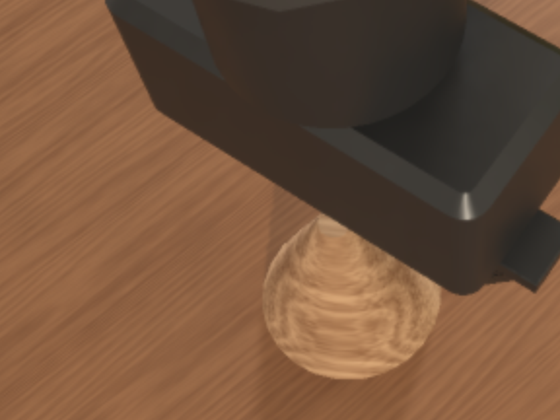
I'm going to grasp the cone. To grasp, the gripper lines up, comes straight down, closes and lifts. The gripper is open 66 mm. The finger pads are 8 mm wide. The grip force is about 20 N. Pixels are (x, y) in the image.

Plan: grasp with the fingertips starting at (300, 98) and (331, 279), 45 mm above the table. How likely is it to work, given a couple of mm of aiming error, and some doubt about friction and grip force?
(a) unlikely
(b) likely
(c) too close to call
c
